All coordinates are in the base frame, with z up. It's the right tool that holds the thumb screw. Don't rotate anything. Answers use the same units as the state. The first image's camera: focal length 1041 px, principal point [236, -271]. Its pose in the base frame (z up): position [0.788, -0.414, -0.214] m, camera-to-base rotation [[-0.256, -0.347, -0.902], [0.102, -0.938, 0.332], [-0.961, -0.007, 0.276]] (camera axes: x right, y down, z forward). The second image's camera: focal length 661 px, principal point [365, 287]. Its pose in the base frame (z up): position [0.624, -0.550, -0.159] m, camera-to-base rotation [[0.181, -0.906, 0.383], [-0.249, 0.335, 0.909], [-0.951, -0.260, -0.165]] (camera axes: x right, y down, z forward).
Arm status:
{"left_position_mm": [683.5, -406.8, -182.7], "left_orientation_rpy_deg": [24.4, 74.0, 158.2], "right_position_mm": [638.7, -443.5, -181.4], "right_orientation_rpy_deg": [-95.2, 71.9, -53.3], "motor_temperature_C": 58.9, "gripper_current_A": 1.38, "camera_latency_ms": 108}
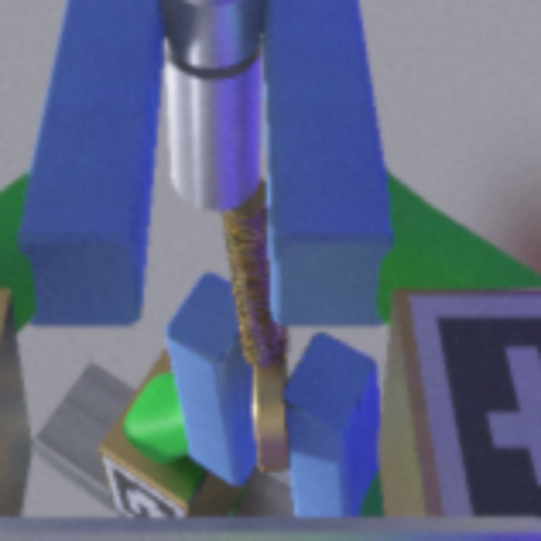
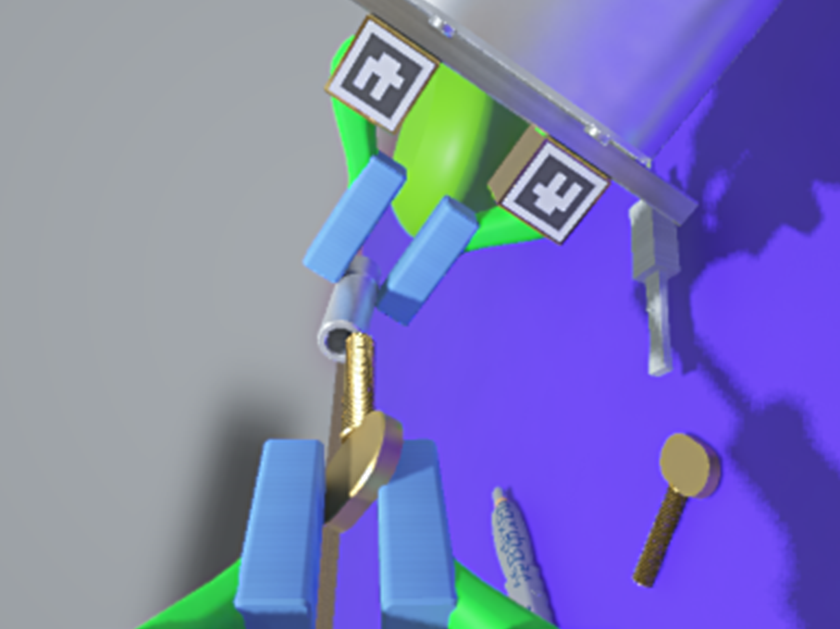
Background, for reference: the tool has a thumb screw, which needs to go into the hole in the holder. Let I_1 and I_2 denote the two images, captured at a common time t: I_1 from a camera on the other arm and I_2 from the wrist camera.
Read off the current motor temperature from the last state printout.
58.9 C
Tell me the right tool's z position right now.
-181.4
